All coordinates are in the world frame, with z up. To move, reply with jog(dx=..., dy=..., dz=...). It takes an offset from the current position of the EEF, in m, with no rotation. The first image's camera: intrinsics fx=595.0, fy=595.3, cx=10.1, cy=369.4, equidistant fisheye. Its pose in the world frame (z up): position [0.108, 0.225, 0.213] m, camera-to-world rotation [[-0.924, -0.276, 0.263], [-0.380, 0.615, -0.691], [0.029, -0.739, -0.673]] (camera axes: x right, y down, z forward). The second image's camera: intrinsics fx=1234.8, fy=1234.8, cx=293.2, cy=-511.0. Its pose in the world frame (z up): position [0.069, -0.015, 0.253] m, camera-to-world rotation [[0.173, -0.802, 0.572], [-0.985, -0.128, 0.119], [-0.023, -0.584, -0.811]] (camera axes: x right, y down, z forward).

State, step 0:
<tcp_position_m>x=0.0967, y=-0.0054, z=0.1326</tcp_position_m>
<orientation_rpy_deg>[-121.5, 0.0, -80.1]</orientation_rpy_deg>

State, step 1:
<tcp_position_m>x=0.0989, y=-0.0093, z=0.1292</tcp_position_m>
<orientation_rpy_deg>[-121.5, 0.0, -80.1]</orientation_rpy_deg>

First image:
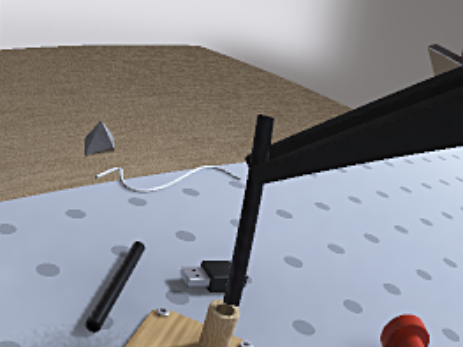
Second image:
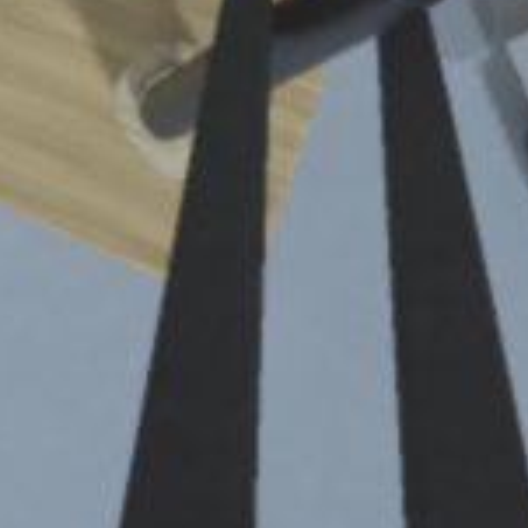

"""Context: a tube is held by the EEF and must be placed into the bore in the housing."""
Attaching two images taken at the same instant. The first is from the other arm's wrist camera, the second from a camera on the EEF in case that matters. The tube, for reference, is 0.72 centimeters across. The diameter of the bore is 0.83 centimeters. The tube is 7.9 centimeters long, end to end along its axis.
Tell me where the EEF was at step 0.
x=0.0967, y=-0.0054, z=0.1326

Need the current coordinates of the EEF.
x=0.0989, y=-0.0093, z=0.1292

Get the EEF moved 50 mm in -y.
jog(dx=0.0000, dy=-0.0500, dz=0.0000)
